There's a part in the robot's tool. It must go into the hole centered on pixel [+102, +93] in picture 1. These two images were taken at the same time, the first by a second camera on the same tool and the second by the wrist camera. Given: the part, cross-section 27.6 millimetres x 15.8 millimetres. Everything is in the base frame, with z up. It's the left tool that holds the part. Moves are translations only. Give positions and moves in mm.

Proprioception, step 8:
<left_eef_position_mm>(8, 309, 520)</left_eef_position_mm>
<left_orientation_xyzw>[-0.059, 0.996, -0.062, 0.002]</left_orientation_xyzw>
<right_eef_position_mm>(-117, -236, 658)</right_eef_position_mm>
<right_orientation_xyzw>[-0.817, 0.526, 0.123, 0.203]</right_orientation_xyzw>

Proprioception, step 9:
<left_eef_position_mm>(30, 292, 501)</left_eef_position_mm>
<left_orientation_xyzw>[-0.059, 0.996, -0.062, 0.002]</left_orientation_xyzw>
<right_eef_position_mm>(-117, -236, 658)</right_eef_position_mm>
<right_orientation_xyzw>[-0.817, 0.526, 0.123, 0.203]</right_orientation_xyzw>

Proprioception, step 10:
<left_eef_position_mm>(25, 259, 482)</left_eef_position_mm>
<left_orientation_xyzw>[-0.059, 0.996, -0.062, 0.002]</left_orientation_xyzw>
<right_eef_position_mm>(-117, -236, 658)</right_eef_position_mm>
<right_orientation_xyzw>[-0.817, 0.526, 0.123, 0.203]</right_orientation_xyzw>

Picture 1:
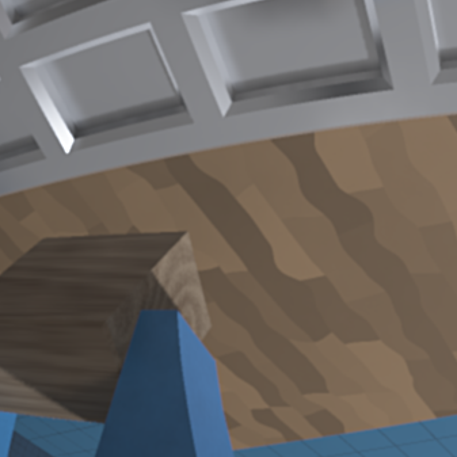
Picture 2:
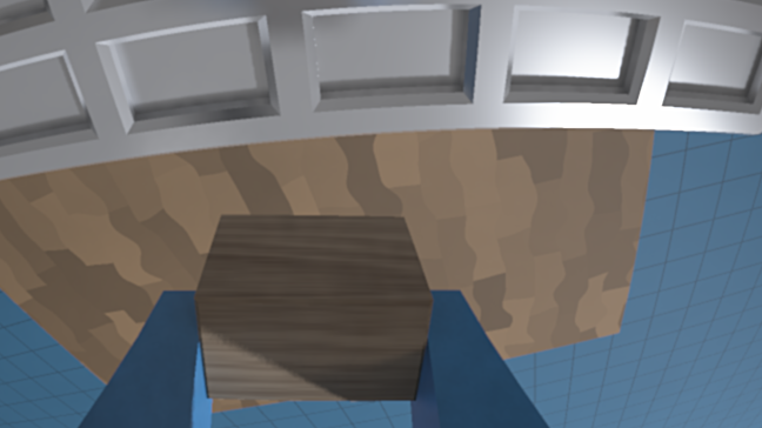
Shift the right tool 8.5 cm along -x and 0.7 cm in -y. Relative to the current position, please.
(-85, -7, 0)
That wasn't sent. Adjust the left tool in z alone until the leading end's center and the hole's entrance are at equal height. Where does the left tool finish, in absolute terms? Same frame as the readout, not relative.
(25, 259, 435)
